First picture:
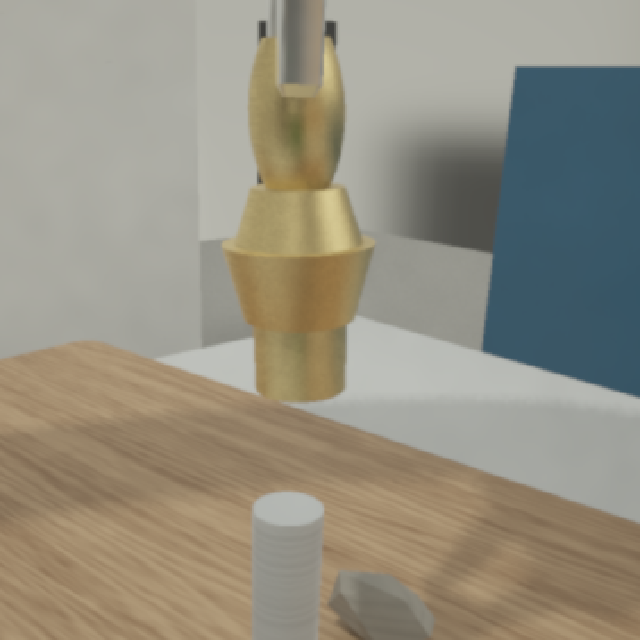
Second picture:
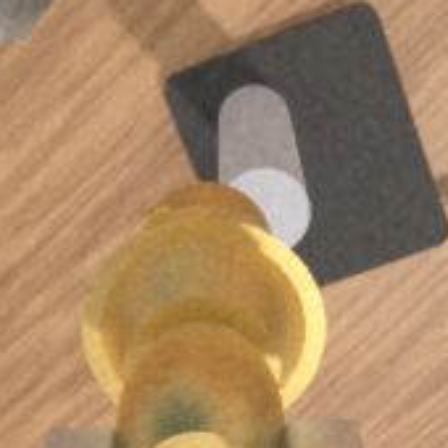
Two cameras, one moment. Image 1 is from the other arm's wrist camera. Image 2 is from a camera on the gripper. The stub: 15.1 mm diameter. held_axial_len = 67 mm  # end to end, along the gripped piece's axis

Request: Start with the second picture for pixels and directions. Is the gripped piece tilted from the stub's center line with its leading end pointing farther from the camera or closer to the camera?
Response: Closer
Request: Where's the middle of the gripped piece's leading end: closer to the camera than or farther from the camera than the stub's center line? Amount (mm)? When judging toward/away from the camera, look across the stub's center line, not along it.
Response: Closer, 3.1 mm
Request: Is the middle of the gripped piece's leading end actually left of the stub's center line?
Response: Yes
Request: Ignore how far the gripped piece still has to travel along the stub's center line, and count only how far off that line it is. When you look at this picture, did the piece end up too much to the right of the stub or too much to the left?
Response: left
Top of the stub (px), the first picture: (288, 508)
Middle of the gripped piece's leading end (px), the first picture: (300, 387)
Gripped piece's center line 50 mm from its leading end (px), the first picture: (297, 136)
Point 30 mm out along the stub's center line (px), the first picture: (291, 374)
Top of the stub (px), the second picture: (264, 213)
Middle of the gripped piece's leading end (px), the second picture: (206, 243)
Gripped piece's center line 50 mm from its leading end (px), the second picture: (201, 405)
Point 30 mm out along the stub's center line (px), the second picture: (270, 275)
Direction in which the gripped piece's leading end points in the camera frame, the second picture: [0.01, -0.39, 0.92]
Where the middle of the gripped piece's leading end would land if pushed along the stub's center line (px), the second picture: (207, 197)
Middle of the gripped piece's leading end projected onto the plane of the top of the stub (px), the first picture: (297, 488)
